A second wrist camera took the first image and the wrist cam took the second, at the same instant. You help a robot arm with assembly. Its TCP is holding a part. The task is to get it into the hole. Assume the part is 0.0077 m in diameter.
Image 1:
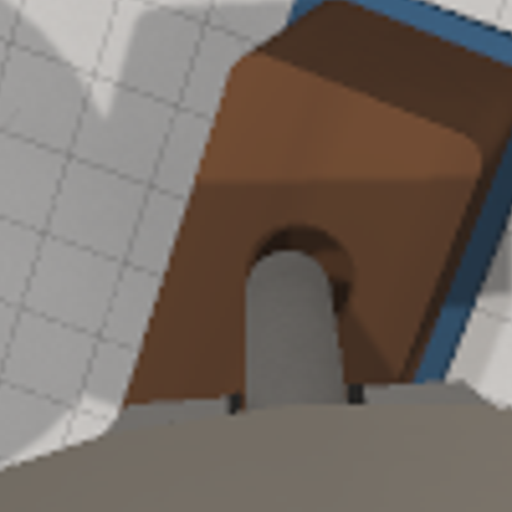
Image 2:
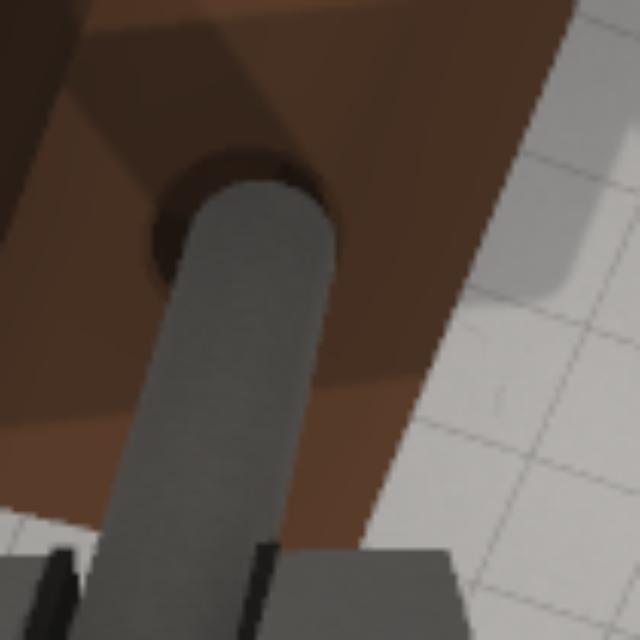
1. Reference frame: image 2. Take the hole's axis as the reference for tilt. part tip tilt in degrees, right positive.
14

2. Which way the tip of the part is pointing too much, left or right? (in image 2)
It points too much to the right.

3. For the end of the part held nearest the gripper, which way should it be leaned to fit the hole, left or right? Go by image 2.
right

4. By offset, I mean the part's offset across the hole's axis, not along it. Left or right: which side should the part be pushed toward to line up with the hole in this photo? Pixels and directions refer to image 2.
left
